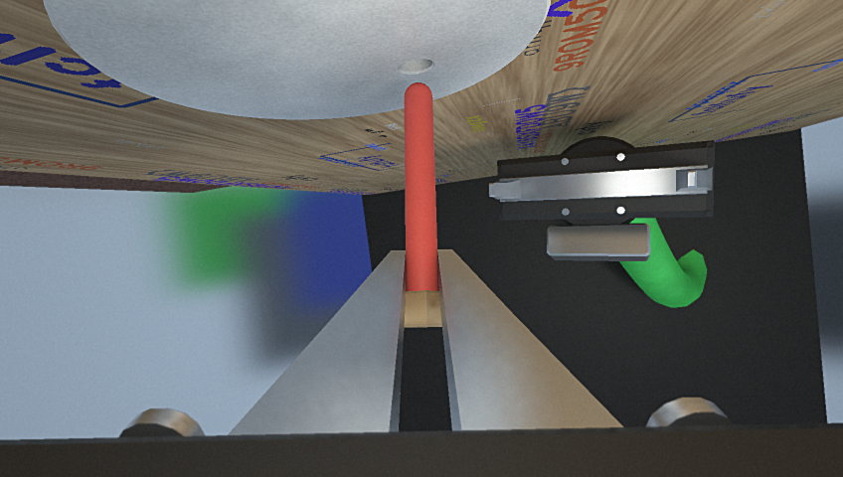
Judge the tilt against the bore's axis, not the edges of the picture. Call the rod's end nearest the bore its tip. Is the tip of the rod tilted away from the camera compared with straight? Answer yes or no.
yes
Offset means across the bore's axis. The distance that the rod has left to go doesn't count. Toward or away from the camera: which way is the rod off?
Away from the camera
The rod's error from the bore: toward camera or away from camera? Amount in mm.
Away from camera, 2.2 mm.
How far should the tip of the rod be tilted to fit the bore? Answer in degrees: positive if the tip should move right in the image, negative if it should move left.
-5°
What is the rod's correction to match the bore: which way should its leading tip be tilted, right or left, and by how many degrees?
Left, 5 degrees
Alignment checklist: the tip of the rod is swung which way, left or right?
right
